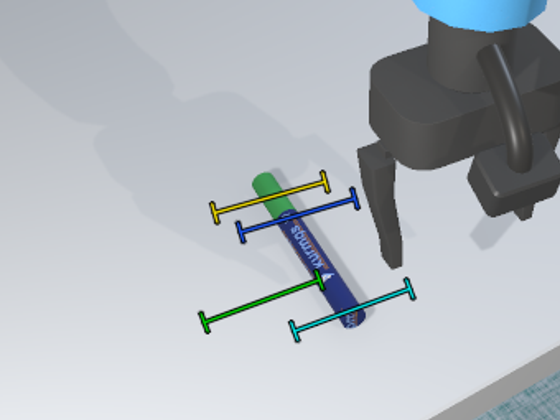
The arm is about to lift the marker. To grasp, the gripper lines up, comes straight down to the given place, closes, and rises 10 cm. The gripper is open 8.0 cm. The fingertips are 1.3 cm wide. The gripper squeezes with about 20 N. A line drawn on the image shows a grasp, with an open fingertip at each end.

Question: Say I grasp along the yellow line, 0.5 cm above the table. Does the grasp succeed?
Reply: Yes
